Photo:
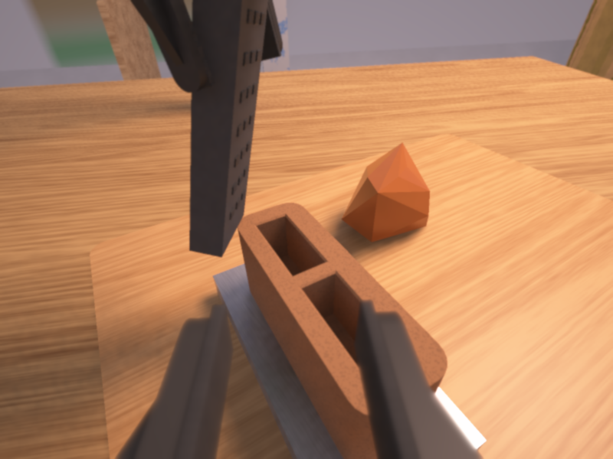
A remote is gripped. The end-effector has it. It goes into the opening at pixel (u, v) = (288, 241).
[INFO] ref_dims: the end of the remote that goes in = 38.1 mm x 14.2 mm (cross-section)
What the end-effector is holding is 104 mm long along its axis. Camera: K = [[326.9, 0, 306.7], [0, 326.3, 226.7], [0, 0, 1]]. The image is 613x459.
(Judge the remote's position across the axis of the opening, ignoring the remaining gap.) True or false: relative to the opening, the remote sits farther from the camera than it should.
True
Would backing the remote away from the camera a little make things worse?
Yes
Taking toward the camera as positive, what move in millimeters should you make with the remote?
10.9 mm
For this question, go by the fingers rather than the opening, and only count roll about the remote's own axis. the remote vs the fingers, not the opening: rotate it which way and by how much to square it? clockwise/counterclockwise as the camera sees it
clockwise, 18°
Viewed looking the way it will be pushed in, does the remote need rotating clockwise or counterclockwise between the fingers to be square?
clockwise
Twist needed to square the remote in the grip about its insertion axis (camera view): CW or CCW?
CW
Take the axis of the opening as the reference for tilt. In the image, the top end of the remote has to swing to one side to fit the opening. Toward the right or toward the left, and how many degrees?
Toward the left, 14°
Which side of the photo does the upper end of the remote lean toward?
The right.
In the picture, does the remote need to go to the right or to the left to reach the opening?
It needs to go to the right.
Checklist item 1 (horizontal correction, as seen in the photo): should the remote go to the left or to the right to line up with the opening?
Right
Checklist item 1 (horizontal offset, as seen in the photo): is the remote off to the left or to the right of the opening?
Left
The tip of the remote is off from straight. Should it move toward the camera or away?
away
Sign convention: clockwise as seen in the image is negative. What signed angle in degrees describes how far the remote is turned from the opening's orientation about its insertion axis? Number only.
-35
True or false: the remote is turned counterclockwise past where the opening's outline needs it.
False
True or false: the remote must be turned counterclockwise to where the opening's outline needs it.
True
